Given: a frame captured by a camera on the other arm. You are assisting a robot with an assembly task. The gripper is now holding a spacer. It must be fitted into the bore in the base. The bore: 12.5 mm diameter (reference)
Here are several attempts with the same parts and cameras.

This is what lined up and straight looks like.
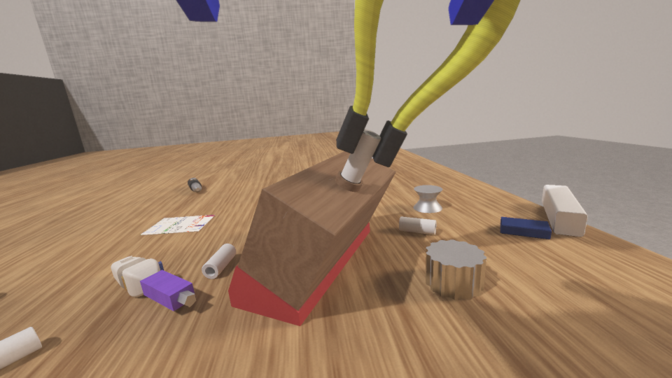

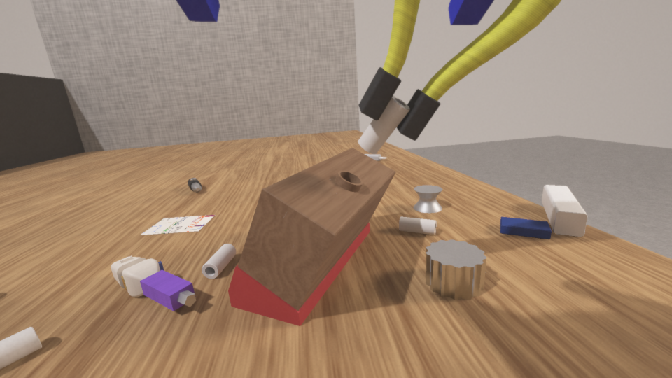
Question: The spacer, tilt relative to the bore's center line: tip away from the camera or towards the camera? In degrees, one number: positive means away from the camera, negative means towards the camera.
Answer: 4
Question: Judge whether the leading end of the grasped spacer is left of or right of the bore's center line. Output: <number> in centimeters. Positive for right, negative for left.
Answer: 0.12
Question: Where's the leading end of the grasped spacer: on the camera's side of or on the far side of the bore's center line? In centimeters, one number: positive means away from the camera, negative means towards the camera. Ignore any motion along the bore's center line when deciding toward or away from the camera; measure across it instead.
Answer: -0.47
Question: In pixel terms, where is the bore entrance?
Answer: (350, 177)
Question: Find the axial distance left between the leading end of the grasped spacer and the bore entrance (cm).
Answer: 2.14

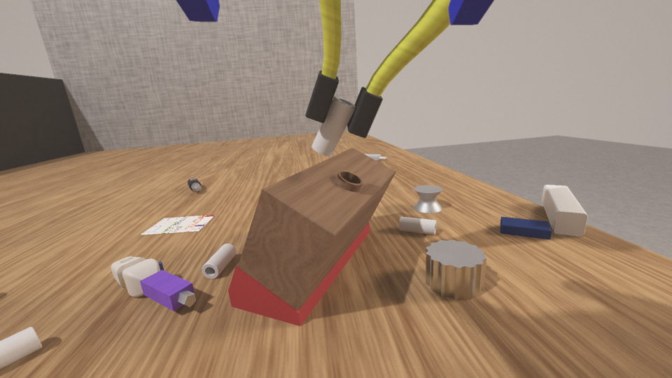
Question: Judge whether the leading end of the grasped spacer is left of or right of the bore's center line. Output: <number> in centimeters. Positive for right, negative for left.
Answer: -1.98
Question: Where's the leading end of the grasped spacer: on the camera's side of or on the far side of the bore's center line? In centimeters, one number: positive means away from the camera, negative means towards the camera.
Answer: -0.84
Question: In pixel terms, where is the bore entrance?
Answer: (350, 177)
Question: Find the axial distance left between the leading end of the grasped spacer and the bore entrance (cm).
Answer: 1.11

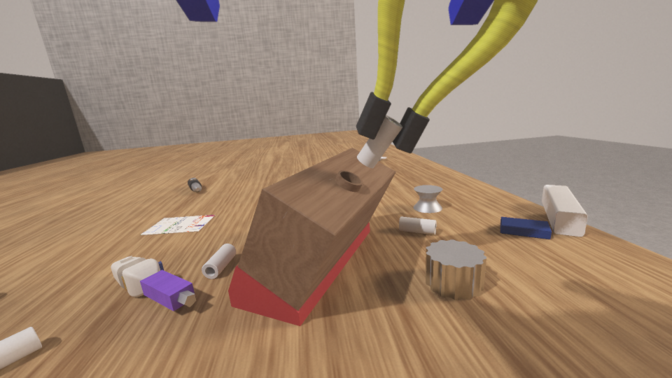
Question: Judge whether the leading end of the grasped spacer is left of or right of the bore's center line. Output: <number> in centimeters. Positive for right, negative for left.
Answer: 0.37
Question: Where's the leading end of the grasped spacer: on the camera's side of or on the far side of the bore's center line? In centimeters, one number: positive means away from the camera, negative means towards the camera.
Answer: 0.63
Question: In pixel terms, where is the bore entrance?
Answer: (350, 177)
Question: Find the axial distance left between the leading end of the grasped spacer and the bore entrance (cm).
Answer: 0.99
